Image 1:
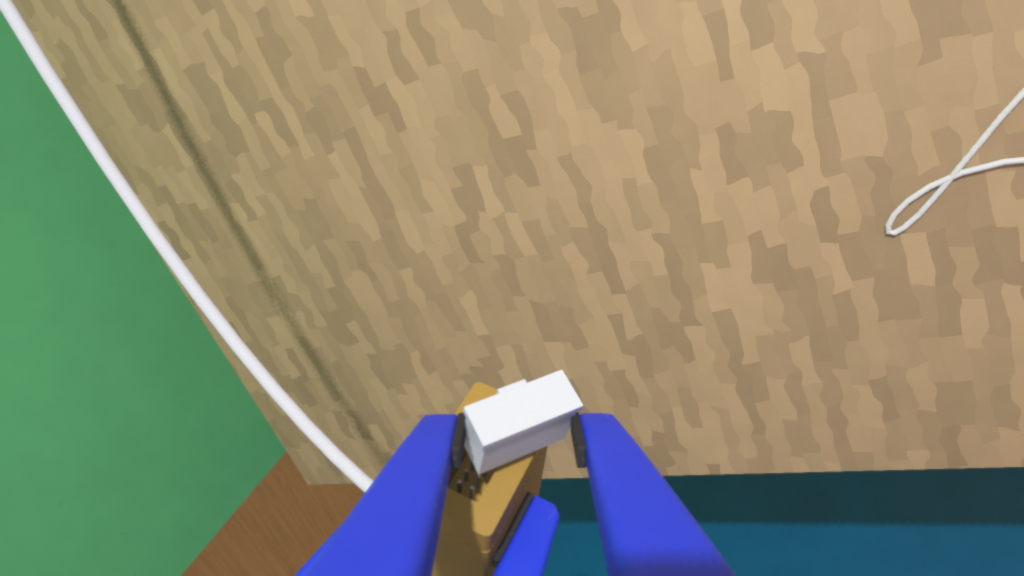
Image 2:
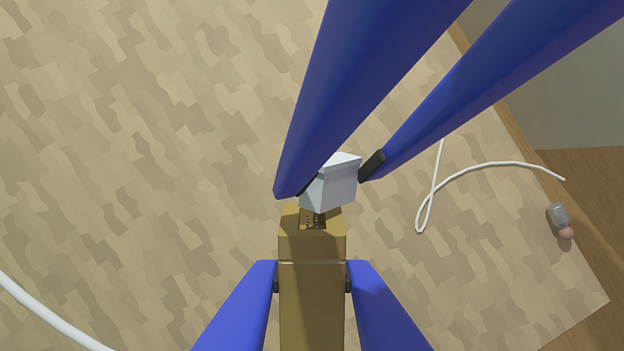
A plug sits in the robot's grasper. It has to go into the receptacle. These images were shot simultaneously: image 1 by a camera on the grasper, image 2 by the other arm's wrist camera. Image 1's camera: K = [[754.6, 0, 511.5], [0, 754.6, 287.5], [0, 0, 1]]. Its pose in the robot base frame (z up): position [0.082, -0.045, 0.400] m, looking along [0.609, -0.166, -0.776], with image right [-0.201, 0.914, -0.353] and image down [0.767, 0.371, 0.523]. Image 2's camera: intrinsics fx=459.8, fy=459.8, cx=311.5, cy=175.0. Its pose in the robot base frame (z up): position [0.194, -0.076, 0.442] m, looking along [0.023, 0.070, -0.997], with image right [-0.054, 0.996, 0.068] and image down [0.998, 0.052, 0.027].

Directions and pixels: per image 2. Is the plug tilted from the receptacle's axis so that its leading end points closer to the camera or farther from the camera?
farther
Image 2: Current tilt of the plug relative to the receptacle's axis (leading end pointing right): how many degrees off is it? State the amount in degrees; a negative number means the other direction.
-6
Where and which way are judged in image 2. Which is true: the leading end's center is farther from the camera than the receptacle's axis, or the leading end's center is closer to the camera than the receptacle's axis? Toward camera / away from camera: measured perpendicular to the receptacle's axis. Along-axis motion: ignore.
farther
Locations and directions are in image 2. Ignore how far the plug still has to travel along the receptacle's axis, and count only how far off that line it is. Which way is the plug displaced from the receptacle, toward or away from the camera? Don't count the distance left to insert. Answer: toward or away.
away
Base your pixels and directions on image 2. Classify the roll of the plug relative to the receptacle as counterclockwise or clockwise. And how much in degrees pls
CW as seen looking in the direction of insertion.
clockwise, 37 degrees
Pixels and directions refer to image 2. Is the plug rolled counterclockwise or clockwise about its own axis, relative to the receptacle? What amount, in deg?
clockwise, 37 degrees
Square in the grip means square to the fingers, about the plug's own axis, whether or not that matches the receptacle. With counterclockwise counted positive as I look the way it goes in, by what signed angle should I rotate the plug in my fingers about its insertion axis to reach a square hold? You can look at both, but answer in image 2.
-27°
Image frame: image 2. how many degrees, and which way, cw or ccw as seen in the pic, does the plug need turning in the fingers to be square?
27° cw
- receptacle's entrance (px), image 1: [482, 453]
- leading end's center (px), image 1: [513, 439]
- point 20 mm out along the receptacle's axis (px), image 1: [485, 403]
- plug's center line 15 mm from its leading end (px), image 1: [524, 407]
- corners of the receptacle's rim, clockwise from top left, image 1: [487, 408], [521, 424], [477, 502], [440, 484]
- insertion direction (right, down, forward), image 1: [-0.06, 0.66, 0.75]
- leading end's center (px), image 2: [327, 203]
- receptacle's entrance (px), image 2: [312, 217]
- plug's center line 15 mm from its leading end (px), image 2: [333, 160]
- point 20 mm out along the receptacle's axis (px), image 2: [312, 157]
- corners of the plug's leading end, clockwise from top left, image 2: [298, 206], [334, 194], [354, 200], [319, 214]
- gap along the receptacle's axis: 0.3 cm
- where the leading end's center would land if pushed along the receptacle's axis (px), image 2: [327, 213]
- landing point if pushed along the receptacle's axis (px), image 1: [512, 447]
